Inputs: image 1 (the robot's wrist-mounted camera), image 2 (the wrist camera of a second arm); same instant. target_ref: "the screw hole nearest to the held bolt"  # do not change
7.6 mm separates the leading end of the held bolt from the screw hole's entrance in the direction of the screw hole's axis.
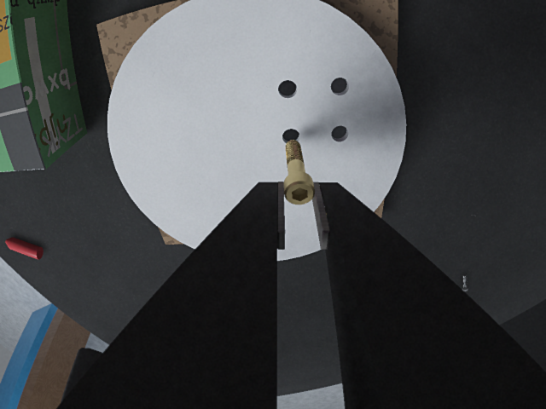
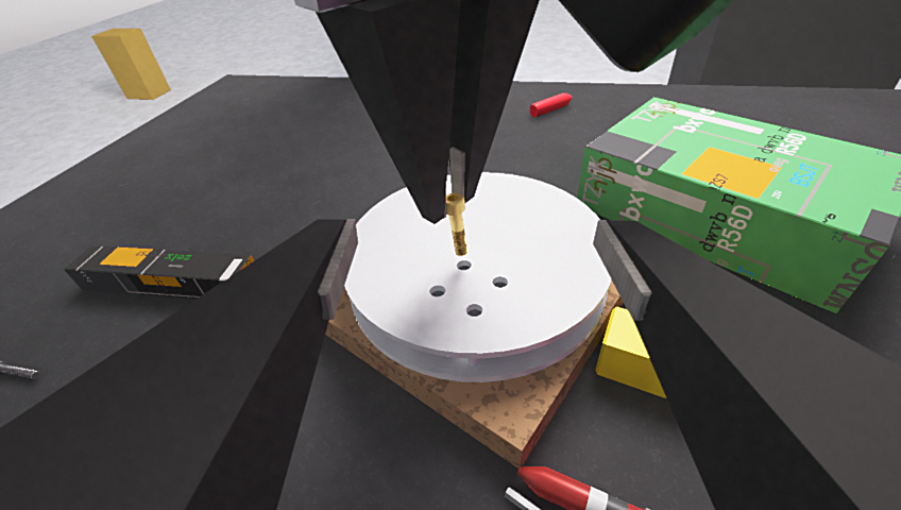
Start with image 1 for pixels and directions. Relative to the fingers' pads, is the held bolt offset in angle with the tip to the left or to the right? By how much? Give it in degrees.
Left, 2 deg

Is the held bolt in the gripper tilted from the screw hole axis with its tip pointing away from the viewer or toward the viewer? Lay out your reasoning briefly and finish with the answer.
If it were straight, the held bolt would be seen about 25° from end-on
It's seen about 30° from end-on
Its rear end leans 30 - 25 = 5° away from the viewer, so its tip points toward the viewer
Answer: Toward

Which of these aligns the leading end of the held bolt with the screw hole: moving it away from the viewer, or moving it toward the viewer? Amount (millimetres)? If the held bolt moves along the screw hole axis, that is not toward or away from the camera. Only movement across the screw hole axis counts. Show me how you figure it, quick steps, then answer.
Image 1: tip at (292, 146), screw hole at (291, 136)
Image 2: tip at (461, 252), screw hole at (464, 265)
Let g be the gap along the axis, d the offset away from image 1's camera, and s the offset to the right in image 1
s ≈ 0.2 mm
In image 1 it looks 3.6 mm out along the axis: 0.39 g + 0.92 d = 3.6
In image 2 it looks 5.7 mm out along the axis: 0.73 g + 0.39 d - 0.56 s = 5.7
Solving: g = 7.6 mm, d = 0.7 mm
Answer: Toward, 0.7 mm

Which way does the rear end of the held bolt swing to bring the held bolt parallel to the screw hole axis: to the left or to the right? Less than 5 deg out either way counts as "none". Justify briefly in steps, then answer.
Tip at (292, 146)
20 mm back along its center line: (297, 177)
If it were straight, that would be at (296, 172)
The difference has a component of 0.5 px to the right
At about 3.12 px/mm, that's 0.5 / 3.12 = 0.2 mm
Its rear end leans asin(0.2 / 20) = 1° that way, so its tip points to the left
Answer: none
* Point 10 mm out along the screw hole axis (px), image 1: (292, 147)
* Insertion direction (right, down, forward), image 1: [-0.02, -0.59, 0.81]
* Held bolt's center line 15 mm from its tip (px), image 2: (457, 225)
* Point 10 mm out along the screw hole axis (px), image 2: (463, 248)
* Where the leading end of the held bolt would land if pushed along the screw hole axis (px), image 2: (462, 264)
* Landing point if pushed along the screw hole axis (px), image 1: (291, 138)

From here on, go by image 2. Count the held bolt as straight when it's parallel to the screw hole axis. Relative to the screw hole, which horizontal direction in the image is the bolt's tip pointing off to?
Right

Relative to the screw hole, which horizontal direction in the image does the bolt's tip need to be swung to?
Left
